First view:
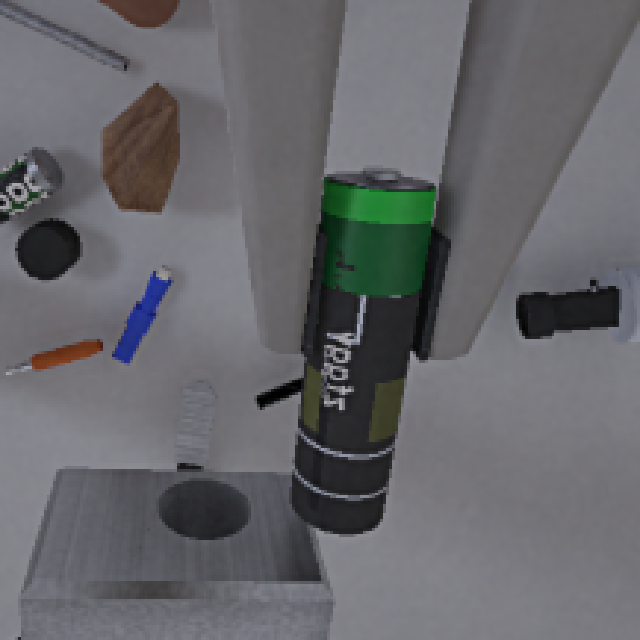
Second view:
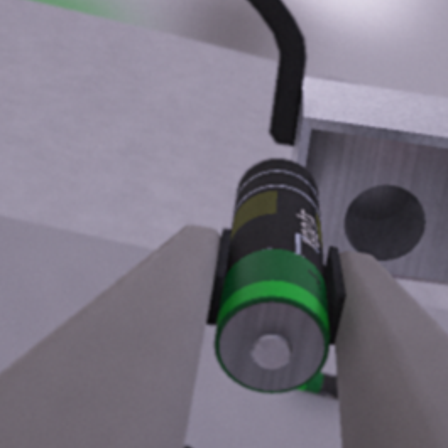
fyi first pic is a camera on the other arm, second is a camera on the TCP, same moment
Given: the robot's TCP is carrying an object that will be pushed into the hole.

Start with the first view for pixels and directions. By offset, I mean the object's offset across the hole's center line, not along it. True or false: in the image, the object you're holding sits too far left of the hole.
False
